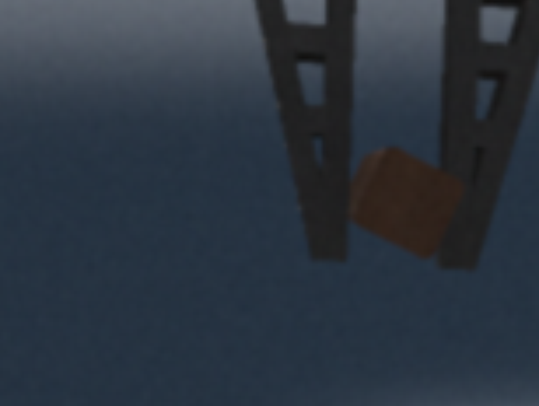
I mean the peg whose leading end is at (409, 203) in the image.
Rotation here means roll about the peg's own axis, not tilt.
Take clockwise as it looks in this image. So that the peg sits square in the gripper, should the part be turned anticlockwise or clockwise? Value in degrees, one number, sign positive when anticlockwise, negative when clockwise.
23

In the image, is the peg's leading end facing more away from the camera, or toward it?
toward

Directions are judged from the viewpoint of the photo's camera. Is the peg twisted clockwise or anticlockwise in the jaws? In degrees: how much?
clockwise, 23°

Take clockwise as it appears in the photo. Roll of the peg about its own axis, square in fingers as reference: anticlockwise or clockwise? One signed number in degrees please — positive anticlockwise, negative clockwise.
-23

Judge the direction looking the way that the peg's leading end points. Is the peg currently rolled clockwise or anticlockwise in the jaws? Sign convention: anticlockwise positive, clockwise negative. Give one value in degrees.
23
